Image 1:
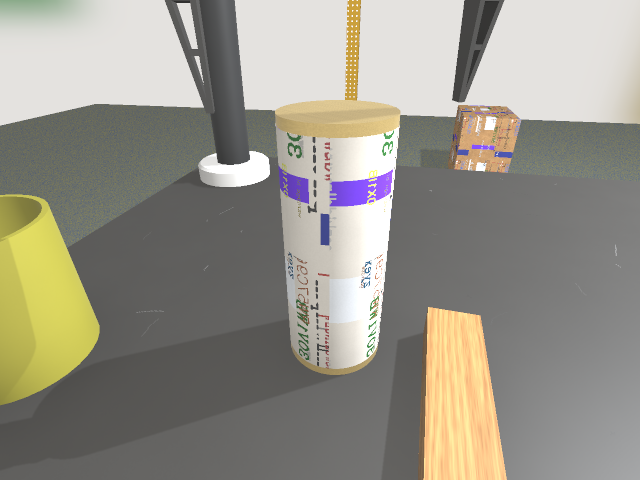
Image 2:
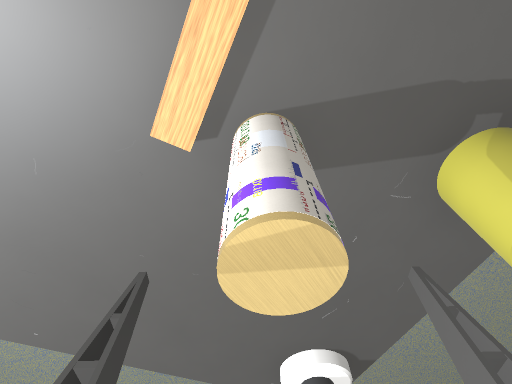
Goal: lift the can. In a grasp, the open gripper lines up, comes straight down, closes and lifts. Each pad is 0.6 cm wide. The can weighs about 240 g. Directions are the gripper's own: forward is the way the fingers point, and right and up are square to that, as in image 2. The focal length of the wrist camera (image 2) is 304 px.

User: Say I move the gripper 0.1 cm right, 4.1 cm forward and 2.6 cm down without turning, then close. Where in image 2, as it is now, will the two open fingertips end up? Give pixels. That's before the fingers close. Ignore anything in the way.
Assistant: [180, 255] and [366, 251]

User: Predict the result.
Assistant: It slips out as the fingers close.

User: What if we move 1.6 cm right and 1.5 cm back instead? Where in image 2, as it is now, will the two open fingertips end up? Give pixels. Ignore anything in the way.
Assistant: [182, 308] and [474, 302]

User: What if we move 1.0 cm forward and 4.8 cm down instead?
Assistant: [172, 331] and [377, 326]

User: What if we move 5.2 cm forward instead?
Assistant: [175, 205] and [366, 202]

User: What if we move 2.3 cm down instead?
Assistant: [159, 315] and [397, 310]

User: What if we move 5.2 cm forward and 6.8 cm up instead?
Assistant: [152, 72] and [394, 69]

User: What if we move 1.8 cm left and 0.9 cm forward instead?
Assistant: [112, 261] and [358, 256]

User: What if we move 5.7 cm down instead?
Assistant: [169, 359] and [380, 354]

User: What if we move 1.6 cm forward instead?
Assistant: [158, 250] and [393, 245]
